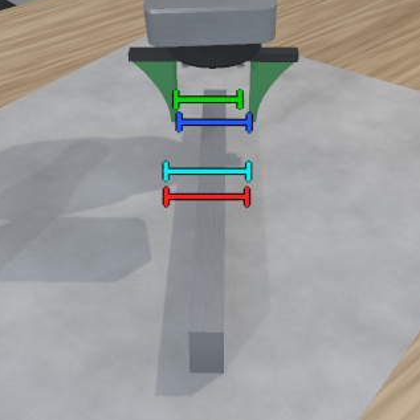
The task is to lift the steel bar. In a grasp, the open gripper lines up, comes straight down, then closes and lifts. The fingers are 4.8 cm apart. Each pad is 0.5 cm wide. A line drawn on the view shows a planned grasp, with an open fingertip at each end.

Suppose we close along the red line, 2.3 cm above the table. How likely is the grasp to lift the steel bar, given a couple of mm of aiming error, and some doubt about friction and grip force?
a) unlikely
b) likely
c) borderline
b
